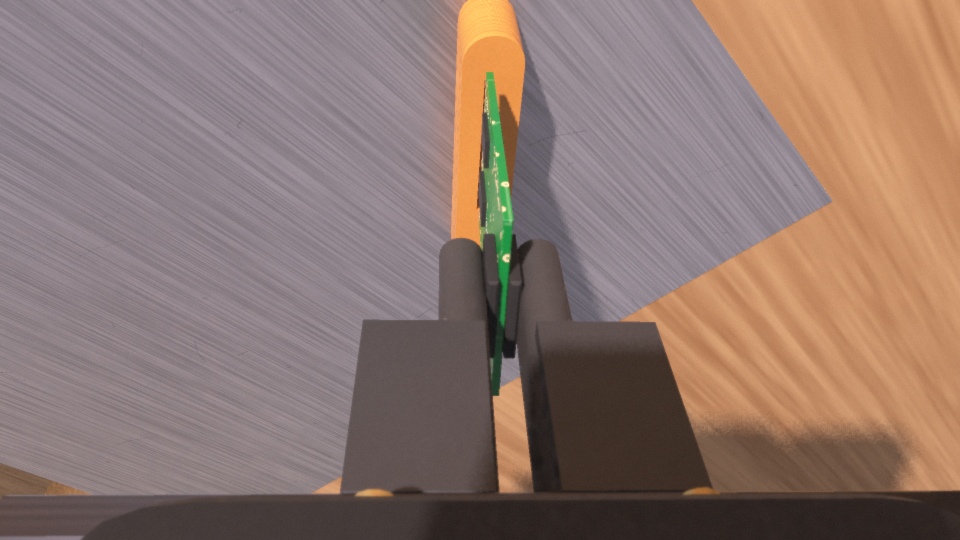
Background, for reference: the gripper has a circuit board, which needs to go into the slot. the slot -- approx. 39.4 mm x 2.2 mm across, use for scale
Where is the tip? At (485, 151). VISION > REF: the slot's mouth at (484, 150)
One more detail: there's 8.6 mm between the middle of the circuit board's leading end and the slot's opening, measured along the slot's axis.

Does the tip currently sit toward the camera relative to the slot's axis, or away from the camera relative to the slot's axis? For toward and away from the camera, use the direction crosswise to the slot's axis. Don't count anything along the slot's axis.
Toward
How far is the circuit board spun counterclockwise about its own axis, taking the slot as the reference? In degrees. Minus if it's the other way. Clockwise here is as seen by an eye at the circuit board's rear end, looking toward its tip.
0.0
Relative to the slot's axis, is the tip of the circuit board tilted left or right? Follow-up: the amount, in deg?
Right, 0.8°
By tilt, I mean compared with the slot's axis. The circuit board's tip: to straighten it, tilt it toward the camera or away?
Toward, by 9.3°.
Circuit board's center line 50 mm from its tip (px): (497, 281)
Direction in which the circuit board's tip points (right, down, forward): [-0.04, -0.59, 0.80]
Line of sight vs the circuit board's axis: 27.7°
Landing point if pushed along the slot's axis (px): (482, 129)
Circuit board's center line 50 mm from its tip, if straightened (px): (505, 312)
